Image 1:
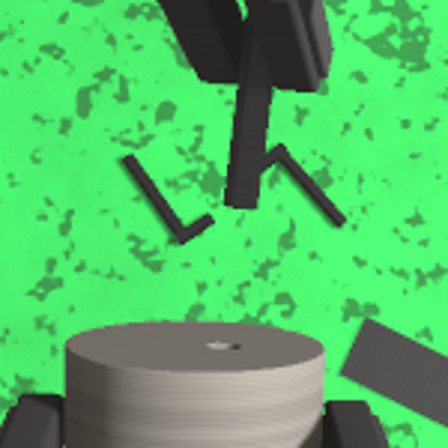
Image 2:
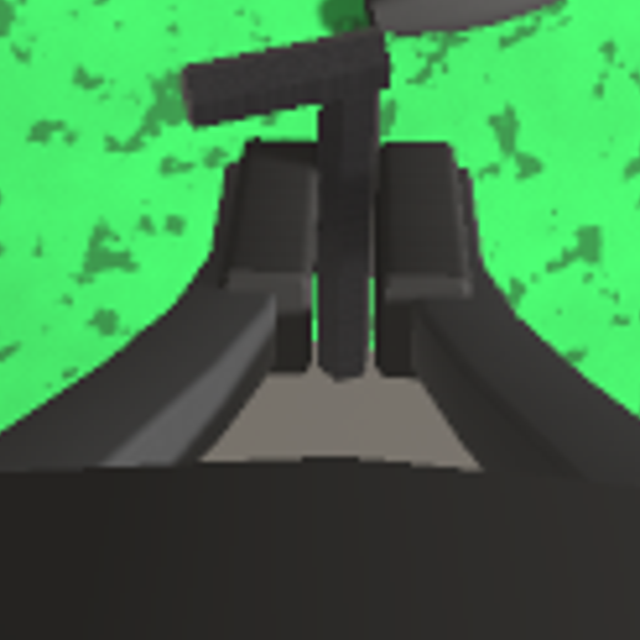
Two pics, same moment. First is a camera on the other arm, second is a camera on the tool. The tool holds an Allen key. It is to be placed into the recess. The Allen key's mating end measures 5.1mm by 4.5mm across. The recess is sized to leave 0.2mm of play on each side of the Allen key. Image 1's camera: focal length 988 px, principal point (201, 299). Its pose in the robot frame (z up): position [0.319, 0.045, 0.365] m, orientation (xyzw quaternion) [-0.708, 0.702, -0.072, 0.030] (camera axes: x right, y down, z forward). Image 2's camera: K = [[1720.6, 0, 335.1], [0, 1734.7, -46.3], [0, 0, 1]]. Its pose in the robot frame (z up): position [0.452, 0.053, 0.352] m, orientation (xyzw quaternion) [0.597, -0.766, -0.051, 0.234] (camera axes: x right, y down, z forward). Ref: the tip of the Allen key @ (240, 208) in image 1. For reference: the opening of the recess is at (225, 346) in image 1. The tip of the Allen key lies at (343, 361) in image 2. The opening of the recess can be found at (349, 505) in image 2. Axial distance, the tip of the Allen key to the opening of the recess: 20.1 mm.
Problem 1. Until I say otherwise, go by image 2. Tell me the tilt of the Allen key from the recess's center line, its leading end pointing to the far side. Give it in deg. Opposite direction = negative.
-1
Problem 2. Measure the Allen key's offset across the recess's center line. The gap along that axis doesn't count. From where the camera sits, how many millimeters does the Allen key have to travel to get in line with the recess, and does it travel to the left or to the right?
1.3 mm, to the left
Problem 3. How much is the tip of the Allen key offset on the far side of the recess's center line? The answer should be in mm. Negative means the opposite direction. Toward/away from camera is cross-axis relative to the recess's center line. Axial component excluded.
2.4
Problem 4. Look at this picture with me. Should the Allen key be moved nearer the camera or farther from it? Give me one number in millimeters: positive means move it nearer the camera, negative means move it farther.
+2.4 mm
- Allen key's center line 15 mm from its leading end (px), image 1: (253, 104)
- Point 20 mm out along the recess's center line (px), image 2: (332, 385)
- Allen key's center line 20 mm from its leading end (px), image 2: (347, 214)
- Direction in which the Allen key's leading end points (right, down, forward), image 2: [-0.01, 0.77, 0.64]
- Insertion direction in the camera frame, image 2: [0.08, 0.75, 0.66]
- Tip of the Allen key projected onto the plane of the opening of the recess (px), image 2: (359, 482)
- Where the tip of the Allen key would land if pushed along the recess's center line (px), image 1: (236, 343)
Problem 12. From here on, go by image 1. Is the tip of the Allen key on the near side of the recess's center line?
No
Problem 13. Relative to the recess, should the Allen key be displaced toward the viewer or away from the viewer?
Toward the viewer
